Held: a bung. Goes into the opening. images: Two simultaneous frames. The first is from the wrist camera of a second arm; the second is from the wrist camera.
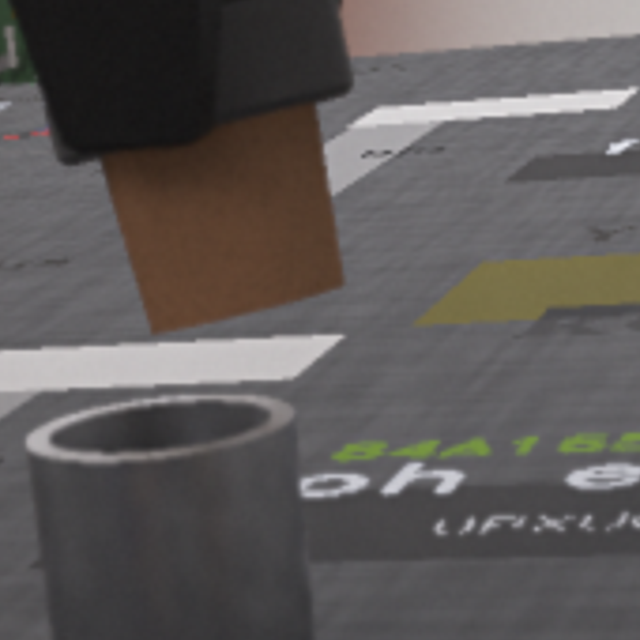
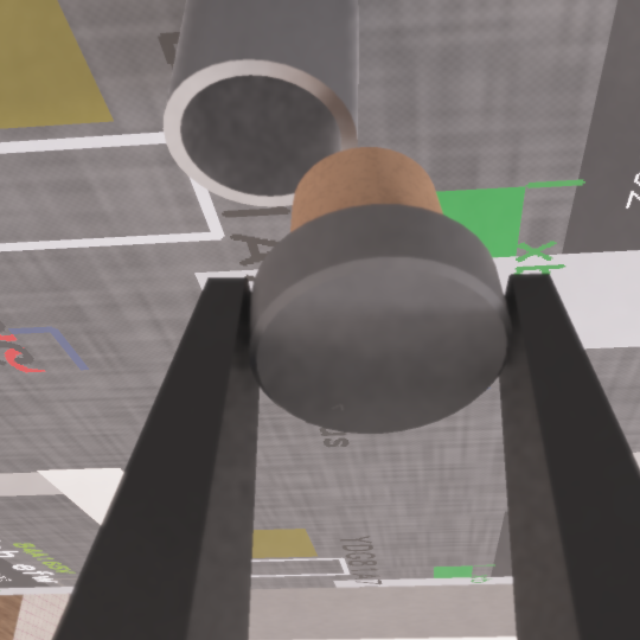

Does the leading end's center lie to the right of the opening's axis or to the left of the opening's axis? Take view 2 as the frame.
right

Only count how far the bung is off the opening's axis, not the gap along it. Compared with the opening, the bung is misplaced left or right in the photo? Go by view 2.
Right

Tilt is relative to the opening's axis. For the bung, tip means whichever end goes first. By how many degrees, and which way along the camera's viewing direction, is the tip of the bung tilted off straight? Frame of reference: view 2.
10.3° away from the camera

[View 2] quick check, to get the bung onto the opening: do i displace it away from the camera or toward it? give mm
toward the camera, 4 mm

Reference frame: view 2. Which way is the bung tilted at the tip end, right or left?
Left

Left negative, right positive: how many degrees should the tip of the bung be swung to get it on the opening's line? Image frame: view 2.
3.2°
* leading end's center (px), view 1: (248, 309)
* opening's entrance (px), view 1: (159, 426)
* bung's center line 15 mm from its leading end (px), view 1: (217, 177)
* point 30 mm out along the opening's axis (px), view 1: (128, 151)
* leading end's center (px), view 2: (364, 209)
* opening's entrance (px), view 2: (261, 141)
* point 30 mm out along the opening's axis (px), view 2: (246, 294)
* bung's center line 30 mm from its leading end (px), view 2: (381, 350)
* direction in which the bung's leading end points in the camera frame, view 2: [-0.07, -0.75, 0.65]
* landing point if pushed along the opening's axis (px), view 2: (364, 165)
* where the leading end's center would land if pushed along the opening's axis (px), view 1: (256, 391)

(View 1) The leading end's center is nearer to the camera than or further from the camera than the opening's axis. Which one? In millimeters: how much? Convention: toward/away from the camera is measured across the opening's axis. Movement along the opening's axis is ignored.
further, 13 mm

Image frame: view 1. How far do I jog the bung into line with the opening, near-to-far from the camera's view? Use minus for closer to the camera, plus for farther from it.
-13 mm
